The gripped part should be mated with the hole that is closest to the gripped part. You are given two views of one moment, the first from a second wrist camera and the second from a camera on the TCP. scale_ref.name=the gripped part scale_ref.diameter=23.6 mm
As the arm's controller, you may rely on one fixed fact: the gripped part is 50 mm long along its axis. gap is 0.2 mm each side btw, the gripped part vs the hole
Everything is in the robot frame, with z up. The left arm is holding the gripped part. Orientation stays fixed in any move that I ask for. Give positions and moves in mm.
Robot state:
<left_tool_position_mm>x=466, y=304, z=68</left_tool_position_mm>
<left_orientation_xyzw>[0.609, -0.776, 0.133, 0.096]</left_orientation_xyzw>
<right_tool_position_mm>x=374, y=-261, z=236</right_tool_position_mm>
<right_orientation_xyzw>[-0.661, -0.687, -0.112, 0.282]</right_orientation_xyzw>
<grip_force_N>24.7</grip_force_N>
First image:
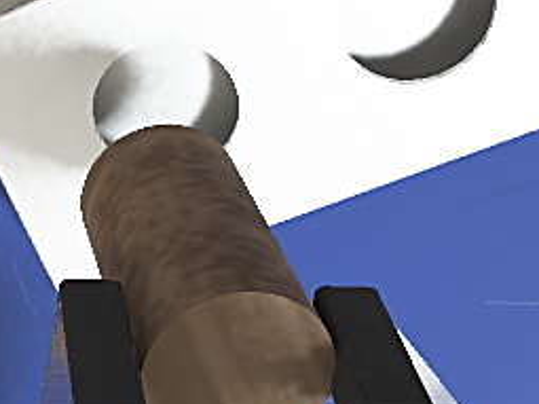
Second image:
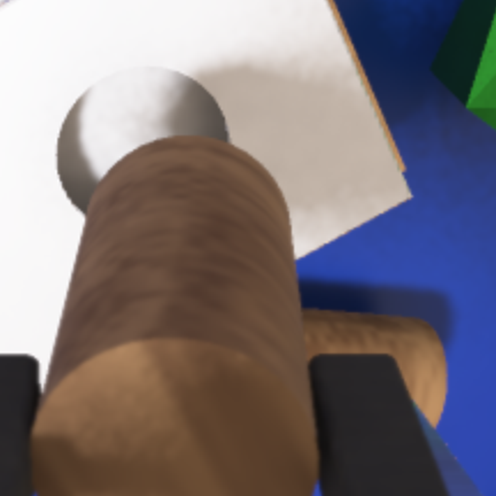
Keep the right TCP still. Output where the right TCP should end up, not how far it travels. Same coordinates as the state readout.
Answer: x=374, y=-261, z=236
